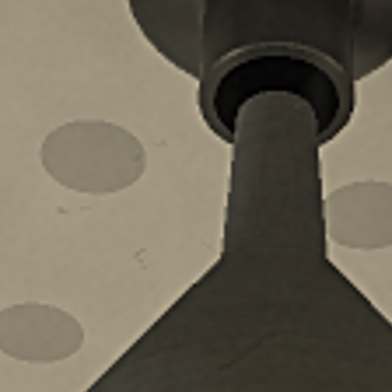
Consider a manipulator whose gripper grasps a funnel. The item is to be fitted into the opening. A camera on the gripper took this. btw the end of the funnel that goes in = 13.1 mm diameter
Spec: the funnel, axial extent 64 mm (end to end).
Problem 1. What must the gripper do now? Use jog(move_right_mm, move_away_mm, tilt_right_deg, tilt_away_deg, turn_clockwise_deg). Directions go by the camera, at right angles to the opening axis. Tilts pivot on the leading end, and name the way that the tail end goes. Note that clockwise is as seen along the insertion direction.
jog(0.0, 0.0, 0, 0, 0)
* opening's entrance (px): (276, 102)
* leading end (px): (276, 119)
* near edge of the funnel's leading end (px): (276, 91)
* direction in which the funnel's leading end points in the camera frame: [-0.02, -0.65, 0.76]
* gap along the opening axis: 3.4 mm
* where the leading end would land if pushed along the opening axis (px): (276, 102)
